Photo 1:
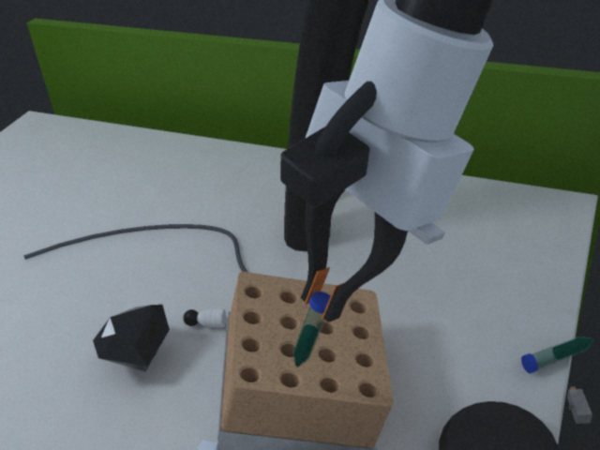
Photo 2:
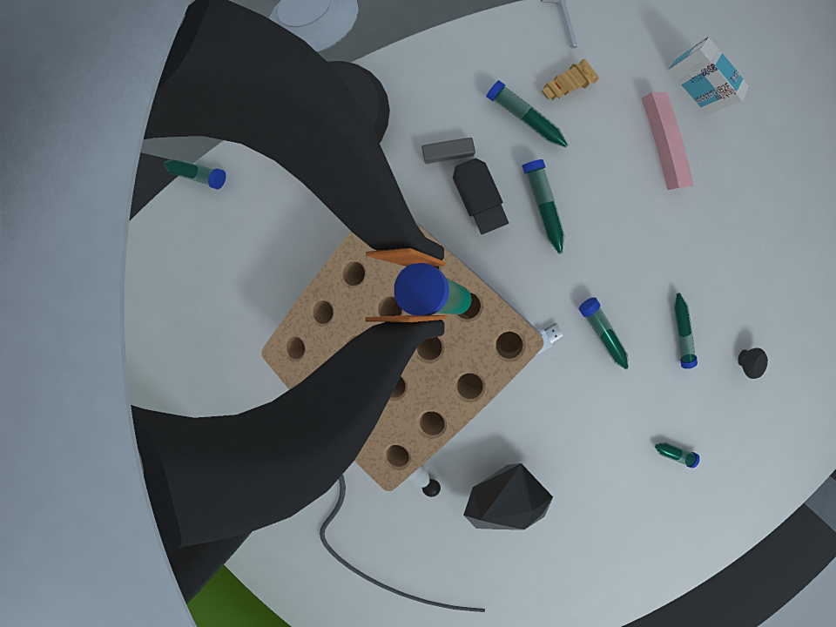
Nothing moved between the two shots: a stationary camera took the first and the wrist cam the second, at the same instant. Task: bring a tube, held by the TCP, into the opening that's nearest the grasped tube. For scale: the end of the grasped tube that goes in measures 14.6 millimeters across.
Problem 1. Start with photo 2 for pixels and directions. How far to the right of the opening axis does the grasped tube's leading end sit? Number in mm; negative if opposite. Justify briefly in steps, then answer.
Tip at [461, 301], opening at [466, 305]
Gap along the axis ≈ 17.7 mm
Pushed straight in, it lands at [466, 301]
Its miss has a component of 0.6 px to the left
Scale that way ≈ 1.74 px/mm
Offset = 0.6 / 1.74 = 0.3 mm
So: -0.3

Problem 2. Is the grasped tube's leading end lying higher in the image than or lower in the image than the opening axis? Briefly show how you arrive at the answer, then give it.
Tip at [461, 301], opening at [466, 305]
Gap along the axis ≈ 17.7 mm
Pushed straight in, it lands at [466, 301]
Its miss has a component of 3.8 px toward the top of the picture
Scale that way ≈ 1.75 px/mm
Offset = 3.8 / 1.75 = 2.2 mm
So: Higher

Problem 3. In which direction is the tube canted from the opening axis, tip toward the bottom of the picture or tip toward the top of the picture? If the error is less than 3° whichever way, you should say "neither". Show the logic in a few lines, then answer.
Tip at [461, 301]
50 mm back along its center line: [437, 294]
If it were straight, that would be at [443, 297]
The difference has a component of 3.8 px toward the top of the picture
At about 2.58 px/mm, that's 3.8 / 2.58 = 1.5 mm
Its rear end leans asin(1.5 / 50) = 2° that way, so its tip points toward the bottom of the picture
So: neither

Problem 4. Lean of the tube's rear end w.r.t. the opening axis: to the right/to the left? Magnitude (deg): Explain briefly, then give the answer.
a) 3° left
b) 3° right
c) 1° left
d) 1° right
Tip at [461, 301]
50 mm back along its center line: [437, 294]
If it were straight, that would be at [443, 297]
The difference has a component of 6.6 px to the left
At about 2.53 px/mm, that's 6.6 / 2.53 = 2.6 mm
Its rear end leans asin(2.6 / 50) = 3° that way, so its tip points to the right
So: a
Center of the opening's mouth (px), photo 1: [290, 378]
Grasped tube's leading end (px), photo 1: [297, 365]
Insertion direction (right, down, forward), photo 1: [-0.21, 0.78, 0.58]
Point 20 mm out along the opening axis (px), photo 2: [461, 305]
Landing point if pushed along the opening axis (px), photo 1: [292, 380]
